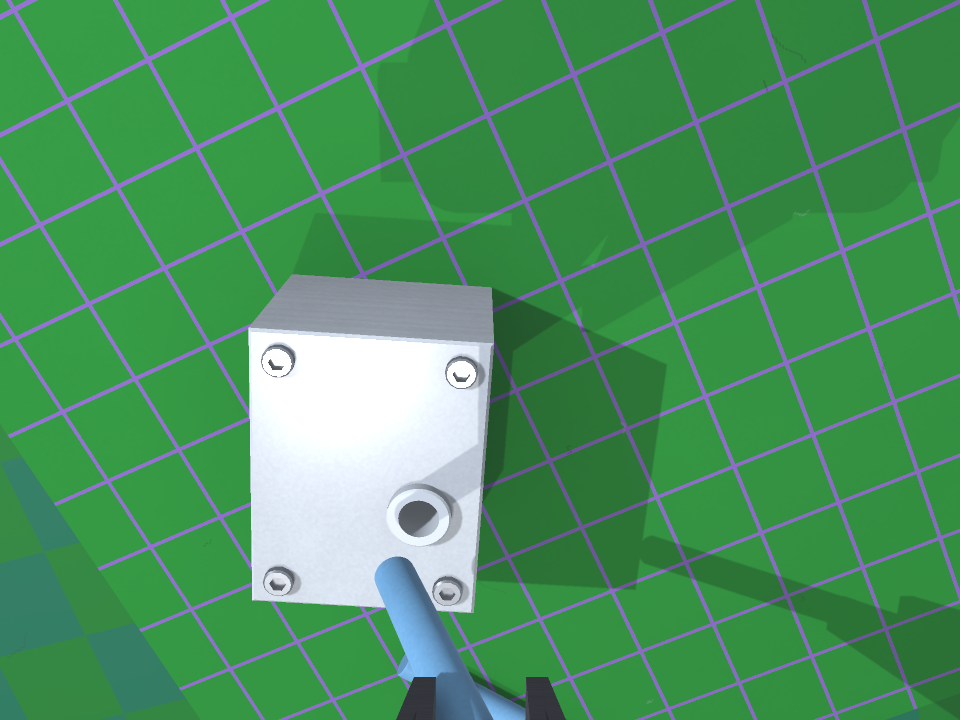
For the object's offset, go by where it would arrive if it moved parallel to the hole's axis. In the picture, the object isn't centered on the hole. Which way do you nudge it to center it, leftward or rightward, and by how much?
Rightward, 2.9 mm
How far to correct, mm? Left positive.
-2.9 mm
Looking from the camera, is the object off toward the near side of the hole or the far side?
Far side
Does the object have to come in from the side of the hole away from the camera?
Yes
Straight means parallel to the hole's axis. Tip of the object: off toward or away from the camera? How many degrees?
Away, 5°
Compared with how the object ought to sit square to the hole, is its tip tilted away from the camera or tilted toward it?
Away from the camera
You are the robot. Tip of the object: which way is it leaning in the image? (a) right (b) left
b
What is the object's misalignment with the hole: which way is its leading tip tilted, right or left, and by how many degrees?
Left, 18 degrees
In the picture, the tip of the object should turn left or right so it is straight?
right
